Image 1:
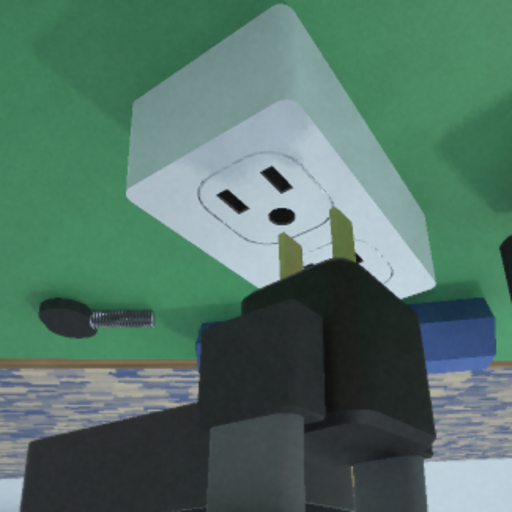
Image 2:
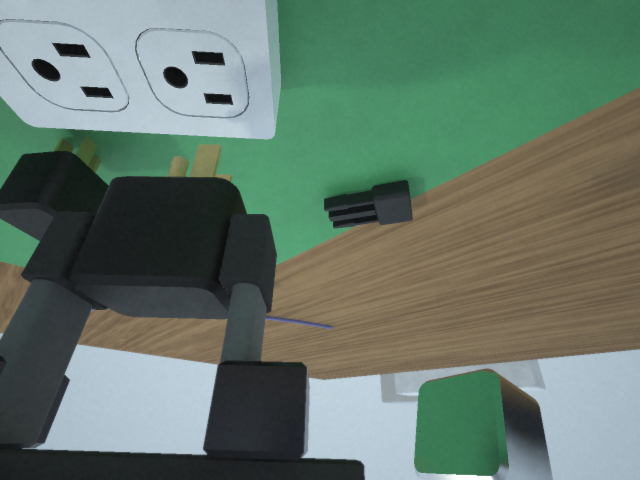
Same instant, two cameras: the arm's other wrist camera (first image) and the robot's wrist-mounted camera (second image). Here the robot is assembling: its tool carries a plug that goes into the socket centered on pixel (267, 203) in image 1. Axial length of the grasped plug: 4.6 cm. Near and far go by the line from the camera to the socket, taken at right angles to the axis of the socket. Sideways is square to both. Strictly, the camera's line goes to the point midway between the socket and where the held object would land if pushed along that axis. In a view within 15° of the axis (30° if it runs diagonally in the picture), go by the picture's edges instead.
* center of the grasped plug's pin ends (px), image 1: (328, 238)
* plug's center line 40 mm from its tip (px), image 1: (343, 418)
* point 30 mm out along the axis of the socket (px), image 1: (272, 315)
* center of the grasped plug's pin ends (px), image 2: (200, 160)
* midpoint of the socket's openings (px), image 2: (196, 78)
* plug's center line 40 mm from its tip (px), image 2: (166, 281)
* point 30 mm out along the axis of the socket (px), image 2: (170, 155)
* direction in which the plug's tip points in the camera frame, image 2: [0.03, -0.87, 0.49]
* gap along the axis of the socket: 17 mm
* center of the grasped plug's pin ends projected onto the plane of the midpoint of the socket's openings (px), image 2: (210, 122)
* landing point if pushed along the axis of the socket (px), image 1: (322, 175)

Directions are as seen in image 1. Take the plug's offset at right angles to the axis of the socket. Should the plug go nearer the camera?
No

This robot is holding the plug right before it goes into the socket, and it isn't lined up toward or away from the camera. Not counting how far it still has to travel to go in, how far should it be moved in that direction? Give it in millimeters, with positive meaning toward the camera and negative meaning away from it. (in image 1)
-8 mm

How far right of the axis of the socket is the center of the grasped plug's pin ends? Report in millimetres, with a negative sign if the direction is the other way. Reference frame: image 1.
13

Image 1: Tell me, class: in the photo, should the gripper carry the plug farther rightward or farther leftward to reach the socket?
It should carry it farther leftward.

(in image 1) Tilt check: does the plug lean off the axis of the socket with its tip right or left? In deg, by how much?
right, 0.1°

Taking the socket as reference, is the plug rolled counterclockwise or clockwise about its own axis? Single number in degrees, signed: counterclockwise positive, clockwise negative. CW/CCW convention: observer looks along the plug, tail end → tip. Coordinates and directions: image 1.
3.3
